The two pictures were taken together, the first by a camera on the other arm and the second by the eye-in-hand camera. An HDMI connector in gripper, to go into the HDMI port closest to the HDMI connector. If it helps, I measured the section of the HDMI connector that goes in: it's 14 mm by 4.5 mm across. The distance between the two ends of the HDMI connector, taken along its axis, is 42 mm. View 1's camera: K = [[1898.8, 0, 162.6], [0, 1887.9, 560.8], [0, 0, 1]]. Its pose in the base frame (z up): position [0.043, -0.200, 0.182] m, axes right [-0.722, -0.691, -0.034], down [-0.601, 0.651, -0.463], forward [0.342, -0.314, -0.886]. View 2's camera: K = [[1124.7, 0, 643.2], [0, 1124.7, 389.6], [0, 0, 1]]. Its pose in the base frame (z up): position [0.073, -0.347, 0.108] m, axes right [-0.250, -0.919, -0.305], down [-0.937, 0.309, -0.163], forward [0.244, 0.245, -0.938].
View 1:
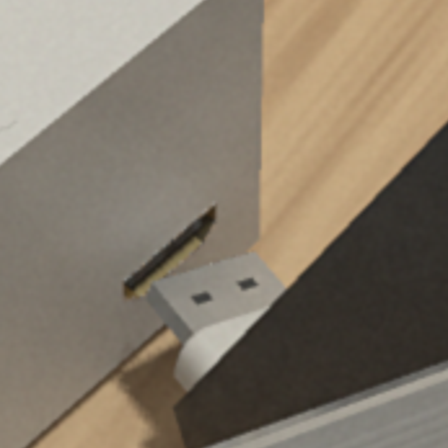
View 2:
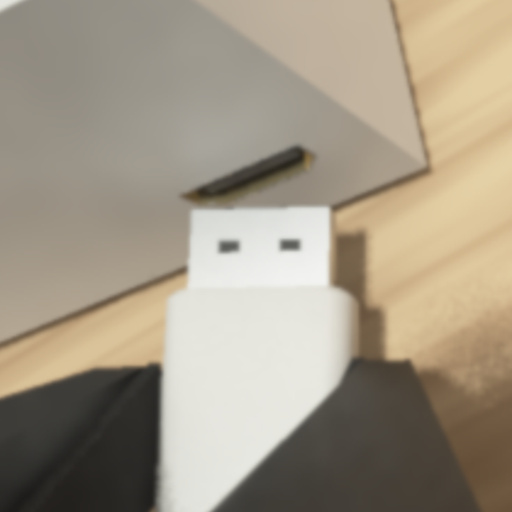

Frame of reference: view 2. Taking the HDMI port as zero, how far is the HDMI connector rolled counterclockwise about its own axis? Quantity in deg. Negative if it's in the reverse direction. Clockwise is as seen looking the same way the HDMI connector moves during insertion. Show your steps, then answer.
Across its leading end, its midline runs from (200,215) to (335,212)
Matched to the HDMI port, that would run from (211,222) to (325,204)
So it's rolled about 19° clockwise
=> -19
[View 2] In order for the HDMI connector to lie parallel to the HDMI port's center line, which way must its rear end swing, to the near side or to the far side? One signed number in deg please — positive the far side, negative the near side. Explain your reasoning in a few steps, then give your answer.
If it were straight, the HDMI connector would be seen about 64° from end-on
It's seen about 70° from end-on
Its rear end leans 70 - 64 = 6° to the far side, so its leading end points to the near side
=> -6
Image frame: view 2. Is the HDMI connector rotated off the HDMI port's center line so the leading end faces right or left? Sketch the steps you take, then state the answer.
Leading end at (267,213)
20 mm back along its center line: (260,401)
If it were straight, that would be at (301,393)
The difference has a component of 41.9 px left
At about 10.43 px/mm, that's 41.9 / 10.43 = 4.0 mm
Its rear end leans asin(4.0 / 20) = 12° that way, so its leading end points right
=> Right
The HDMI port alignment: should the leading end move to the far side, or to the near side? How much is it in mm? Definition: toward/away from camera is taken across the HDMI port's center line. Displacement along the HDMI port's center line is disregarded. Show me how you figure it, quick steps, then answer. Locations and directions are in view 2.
View 2: leading end at (267,213), HDMI port at (252,178)
View 1: leading end at (197,279), HDMI port at (170,256)
Let g be the gap along the axis, d the offset away from view 2's camera, and s the offset to the right in view 2
s ≈ 0.8 mm
In view 2 it looks 3.7 mm out along the axis: 0.88 g + 0.47 d = 3.7
In view 1 it looks 0.3 mm across the axis (down is positive): 0.86 d - 0.51 s = 0.3
Solving: g = 3.8 mm, d = 0.8 mm
=> 0.8 mm to the near side
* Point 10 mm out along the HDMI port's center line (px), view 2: (269,265)
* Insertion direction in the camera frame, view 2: [-0.25, -0.94, 0.24]
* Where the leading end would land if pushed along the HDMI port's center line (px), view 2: (261,181)
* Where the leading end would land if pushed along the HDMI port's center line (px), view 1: (172,261)
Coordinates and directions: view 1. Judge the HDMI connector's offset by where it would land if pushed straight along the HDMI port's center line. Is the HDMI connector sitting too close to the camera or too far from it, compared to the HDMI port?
Too far
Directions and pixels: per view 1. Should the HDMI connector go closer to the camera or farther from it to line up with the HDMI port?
Closer
